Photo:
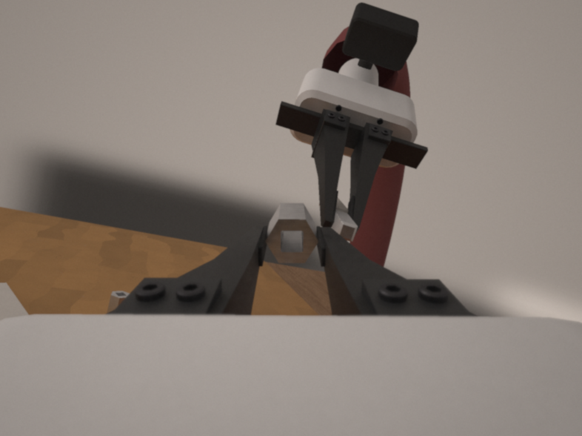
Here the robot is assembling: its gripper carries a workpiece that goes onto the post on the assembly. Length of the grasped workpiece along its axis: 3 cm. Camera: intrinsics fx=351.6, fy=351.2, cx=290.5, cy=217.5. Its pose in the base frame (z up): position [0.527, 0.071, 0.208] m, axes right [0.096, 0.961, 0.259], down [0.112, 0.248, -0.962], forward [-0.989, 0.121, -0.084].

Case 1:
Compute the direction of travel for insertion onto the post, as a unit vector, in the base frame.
[-0.99, 0.09, 0.10]

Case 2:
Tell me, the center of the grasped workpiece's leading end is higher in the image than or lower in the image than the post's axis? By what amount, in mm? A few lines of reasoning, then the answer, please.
Leading end at (292, 222), post at (347, 232)
Gap along the axis ≈ 5.2 mm
Pushed straight on, it lands at (292, 220)
Its miss has a component of 11.9 px up in the image
Scale that way ≈ 1.82 px/mm
Offset = 11.9 / 1.82 = 6.5 mm
=> 6.5 mm higher

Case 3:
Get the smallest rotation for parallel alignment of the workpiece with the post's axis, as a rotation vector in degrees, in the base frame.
[-1, -4, -2]

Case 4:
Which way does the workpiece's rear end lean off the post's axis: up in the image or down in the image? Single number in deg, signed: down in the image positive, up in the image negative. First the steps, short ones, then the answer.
Leading end at (292, 222)
30 mm back along its center line: (291, 241)
If it were straight, that would be at (291, 235)
The difference has a component of 5.4 px down in the image
At about 2.22 px/mm, that's 5.4 / 2.22 = 2.4 mm
Its rear end leans asin(2.4 / 30) = 5° that way, so its leading end points up in the image
=> 5

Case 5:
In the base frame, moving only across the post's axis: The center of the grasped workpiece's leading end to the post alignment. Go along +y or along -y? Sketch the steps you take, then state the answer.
Move right ≈ 29.6 mm, along [0.11, 0.96, 0.26]
Move down in the image ≈ 6.5 mm, along [-0.08, 0.27, -0.96]
y: 29.6 × 0.96 + 6.5 × 0.27 = 30.2 mm
=> +y

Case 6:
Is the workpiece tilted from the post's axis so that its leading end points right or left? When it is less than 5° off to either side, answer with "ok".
ok

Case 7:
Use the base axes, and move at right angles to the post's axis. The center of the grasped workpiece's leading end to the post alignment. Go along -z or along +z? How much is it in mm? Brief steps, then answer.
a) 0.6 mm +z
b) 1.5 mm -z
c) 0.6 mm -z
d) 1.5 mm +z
Move right ≈ 29.6 mm, along [0.11, 0.96, 0.26]
Move down in the image ≈ 6.5 mm, along [-0.08, 0.27, -0.96]
z: 29.6 × 0.26 + 6.5 × -0.96 = 1.5 mm
=> d

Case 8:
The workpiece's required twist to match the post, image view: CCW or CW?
CW
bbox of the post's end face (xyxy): [337, 223, 356, 241]
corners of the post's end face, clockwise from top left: (342, 223), (356, 227), (351, 241), (337, 236)
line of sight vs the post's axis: 16°
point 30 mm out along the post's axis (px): (356, 247)
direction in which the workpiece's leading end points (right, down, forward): [0.00, -0.27, 0.96]
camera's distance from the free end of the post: 19.1 cm
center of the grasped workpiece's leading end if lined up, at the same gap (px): (348, 234)
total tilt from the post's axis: 5°
